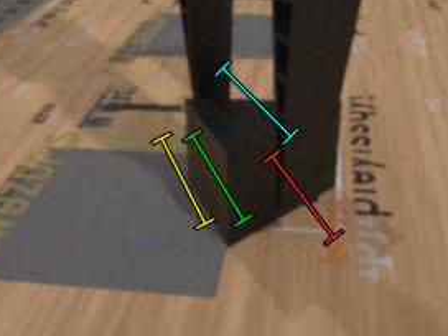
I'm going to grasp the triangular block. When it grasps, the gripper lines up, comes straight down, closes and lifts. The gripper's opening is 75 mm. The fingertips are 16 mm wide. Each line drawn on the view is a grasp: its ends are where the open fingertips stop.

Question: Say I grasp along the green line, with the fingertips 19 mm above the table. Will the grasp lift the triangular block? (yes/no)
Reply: yes
